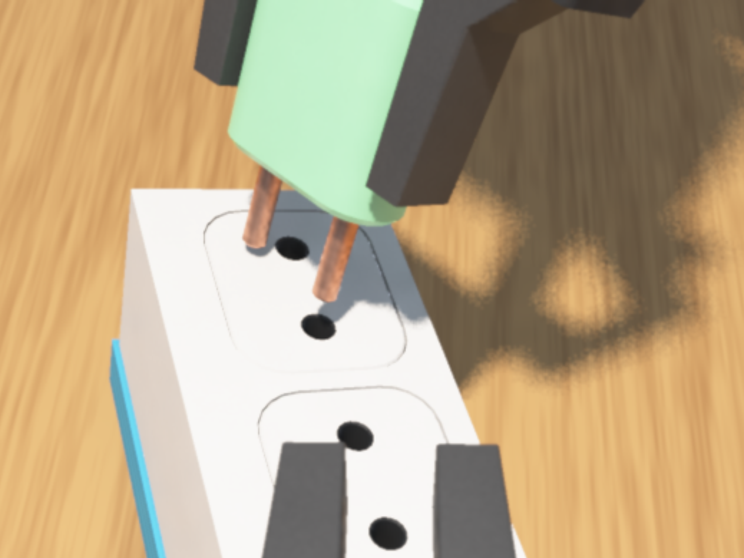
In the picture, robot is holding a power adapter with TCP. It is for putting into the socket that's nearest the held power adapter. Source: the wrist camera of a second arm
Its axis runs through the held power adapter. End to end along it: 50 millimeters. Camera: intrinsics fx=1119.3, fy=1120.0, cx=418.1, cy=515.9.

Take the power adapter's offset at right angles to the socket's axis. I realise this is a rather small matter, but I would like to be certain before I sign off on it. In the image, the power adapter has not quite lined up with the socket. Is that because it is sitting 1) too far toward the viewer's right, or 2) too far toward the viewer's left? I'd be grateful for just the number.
2

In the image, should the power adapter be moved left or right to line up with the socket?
Right

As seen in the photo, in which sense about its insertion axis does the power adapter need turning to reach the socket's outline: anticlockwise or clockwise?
clockwise

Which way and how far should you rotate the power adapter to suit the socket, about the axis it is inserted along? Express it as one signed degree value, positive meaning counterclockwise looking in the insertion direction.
-22.6°

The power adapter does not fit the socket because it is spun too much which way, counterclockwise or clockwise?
counterclockwise

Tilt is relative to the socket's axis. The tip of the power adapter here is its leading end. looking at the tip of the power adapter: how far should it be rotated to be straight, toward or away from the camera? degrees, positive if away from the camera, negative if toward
+19.2°

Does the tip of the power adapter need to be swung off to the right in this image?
Yes.

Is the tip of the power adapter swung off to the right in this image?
No.

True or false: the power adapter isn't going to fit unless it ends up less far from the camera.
False

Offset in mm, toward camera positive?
1.5 mm
